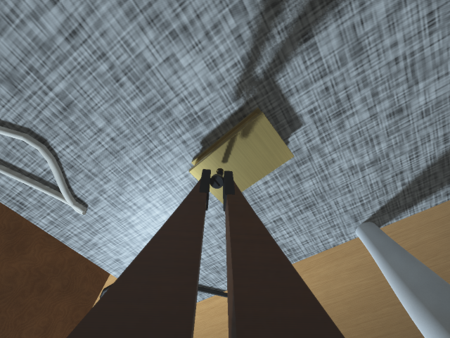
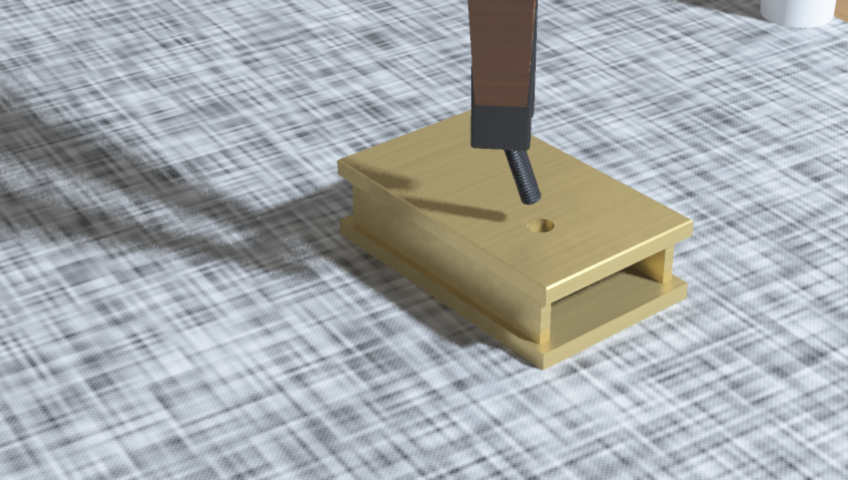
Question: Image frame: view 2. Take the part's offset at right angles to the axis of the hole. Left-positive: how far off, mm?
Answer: 2.3 mm
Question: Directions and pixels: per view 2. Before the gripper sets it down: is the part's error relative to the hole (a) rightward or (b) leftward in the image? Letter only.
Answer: b
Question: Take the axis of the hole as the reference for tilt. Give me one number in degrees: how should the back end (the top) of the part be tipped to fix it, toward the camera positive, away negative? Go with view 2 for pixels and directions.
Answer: -6°
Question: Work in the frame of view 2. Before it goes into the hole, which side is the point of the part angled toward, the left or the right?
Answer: It's angled toward the right.
